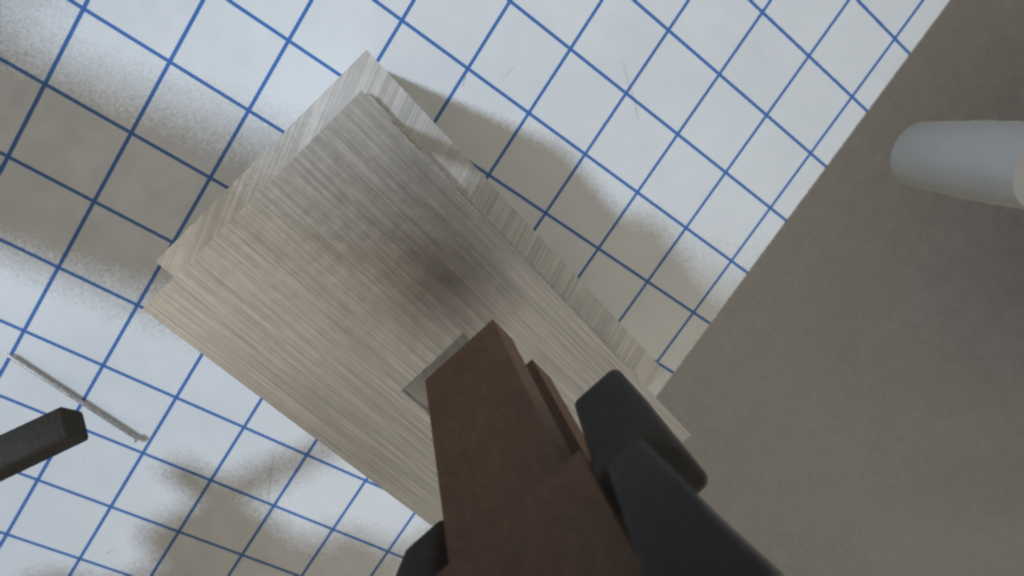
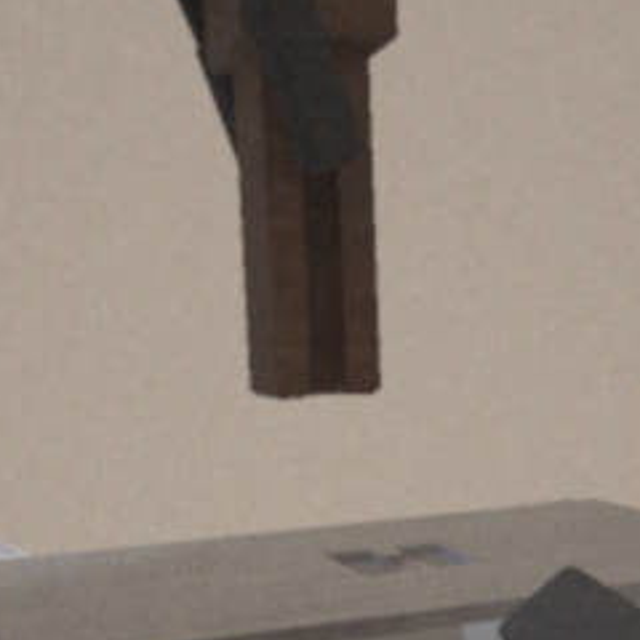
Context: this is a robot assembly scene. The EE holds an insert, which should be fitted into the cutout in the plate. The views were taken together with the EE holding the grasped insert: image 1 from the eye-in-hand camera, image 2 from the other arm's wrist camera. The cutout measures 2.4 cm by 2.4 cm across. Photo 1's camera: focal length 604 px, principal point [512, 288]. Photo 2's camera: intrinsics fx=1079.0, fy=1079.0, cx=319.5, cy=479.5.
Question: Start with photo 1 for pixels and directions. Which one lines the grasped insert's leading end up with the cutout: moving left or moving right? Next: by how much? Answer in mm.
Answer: left, 7.6 mm
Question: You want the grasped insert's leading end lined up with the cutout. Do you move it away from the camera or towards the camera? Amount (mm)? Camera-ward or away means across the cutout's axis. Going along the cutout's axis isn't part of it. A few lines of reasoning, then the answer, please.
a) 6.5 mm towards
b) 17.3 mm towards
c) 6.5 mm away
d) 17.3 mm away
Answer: Photo 1: tip at [488, 376], cutout at [461, 389]
Photo 2: tip at [313, 394], cutout at [402, 556]
Let g be the gap along the axis, d the offset away from photo 1's camera, and s the offset to the right in photo 1
s ≈ 7.6 mm
In photo 1 it looks -1.3 mm out along the axis: 0.46 g + 0.89 d - 0.04 s = -1.3
In photo 2 it looks 32.7 mm out along the axis: 0.98 g - 0.02 d + 0.21 s = 32.7
Solving: g = 31.4 mm, d = -17.3 mm
Answer: d
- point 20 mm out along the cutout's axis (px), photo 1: [470, 424]
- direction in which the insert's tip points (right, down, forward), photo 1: [-0.19, -0.29, 0.94]
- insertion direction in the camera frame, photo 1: [-0.19, -0.29, 0.94]
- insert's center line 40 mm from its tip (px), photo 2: [304, 189]
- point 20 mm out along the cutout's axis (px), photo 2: [399, 454]
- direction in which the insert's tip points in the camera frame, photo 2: [0.04, 0.99, 0.14]
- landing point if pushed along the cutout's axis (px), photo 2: [320, 549]
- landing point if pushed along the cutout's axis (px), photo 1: [471, 328]
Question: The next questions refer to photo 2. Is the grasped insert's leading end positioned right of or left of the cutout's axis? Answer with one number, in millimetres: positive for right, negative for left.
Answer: -16.3
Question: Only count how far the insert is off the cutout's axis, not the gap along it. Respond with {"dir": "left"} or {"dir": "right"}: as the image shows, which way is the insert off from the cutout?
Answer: {"dir": "left"}
